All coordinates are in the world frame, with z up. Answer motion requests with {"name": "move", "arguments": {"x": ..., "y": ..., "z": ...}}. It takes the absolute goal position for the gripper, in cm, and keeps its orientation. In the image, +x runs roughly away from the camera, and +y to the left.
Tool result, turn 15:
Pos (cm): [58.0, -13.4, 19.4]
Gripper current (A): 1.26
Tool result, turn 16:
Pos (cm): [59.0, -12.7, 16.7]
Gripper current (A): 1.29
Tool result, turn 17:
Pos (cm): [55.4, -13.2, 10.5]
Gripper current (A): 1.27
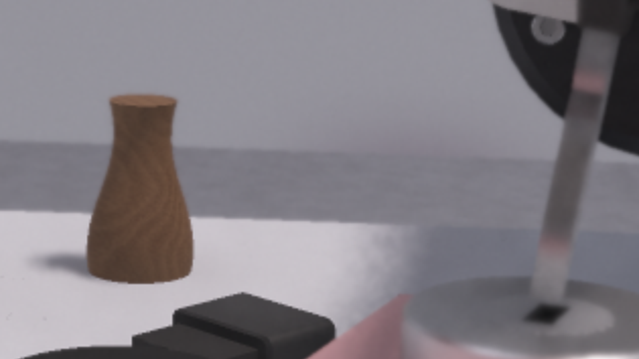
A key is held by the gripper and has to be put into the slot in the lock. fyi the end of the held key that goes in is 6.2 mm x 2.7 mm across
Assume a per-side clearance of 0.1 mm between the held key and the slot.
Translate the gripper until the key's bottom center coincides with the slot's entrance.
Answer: {"name": "move", "arguments": {"x": 55.5, "y": -13.2, "z": 10.3}}
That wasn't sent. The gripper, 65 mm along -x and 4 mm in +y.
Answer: {"name": "move", "arguments": {"x": 48.9, "y": -12.8, "z": 10.5}}
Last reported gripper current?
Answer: 1.27 A
